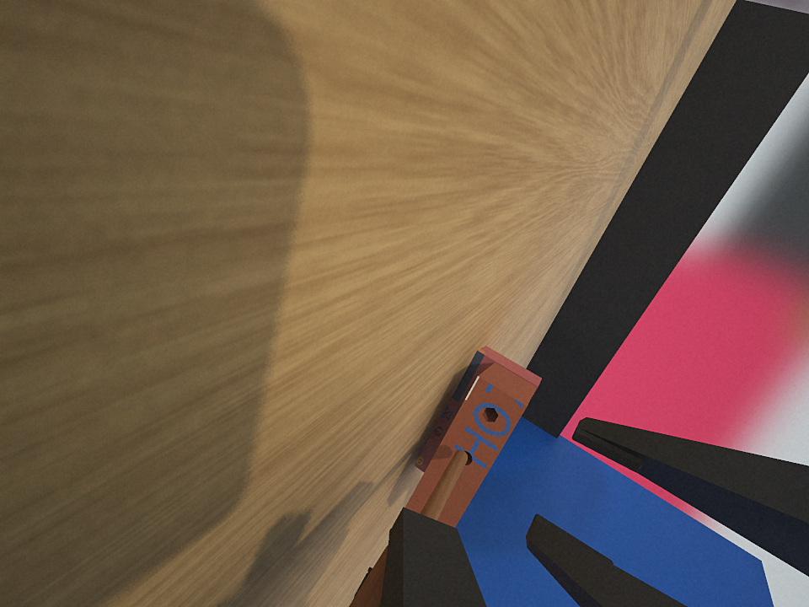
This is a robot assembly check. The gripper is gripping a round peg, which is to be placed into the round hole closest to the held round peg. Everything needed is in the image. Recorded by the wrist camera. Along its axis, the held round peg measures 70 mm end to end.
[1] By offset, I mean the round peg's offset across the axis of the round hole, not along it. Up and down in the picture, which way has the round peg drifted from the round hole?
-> Up
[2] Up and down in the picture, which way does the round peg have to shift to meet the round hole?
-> Down
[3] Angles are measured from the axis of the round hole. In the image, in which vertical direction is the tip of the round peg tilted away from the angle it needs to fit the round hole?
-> Up
